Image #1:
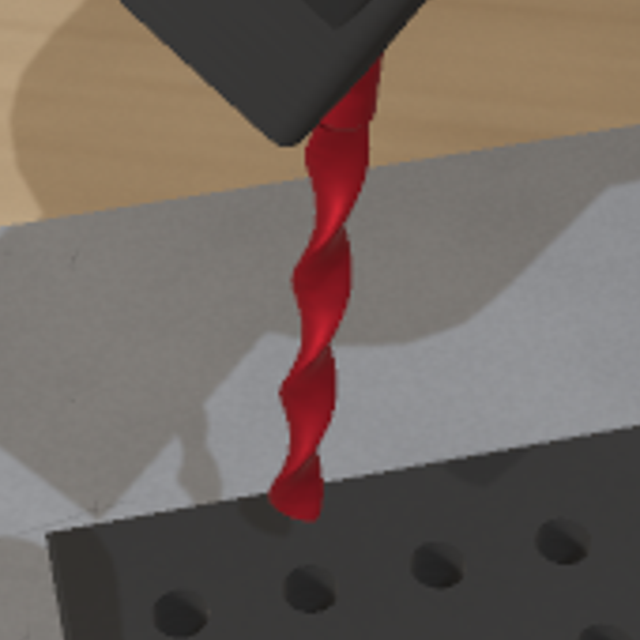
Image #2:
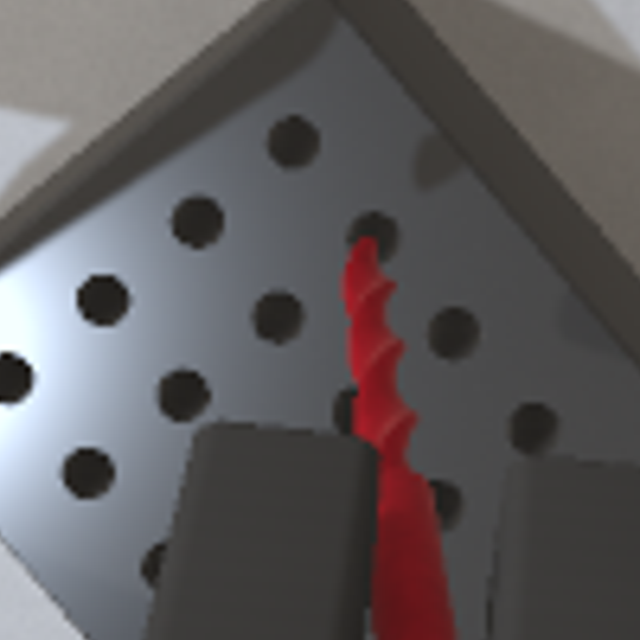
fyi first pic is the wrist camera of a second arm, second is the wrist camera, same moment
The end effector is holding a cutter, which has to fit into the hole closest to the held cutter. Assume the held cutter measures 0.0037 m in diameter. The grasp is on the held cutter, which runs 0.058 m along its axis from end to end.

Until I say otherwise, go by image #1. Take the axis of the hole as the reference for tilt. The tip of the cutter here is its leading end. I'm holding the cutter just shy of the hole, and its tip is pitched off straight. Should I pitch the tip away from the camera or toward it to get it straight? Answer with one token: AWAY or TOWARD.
AWAY
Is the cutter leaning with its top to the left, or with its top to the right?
Top to the right
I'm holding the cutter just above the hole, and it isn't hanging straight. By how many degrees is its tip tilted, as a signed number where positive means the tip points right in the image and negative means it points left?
-5°
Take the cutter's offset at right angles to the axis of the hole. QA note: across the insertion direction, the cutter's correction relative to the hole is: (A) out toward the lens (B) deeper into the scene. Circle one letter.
A
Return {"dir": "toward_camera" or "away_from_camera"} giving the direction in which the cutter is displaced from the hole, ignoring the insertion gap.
{"dir": "away_from_camera"}
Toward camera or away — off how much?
1 mm away from the camera.
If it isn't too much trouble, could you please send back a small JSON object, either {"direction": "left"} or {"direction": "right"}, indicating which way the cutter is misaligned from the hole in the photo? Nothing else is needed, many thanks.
{"direction": "left"}
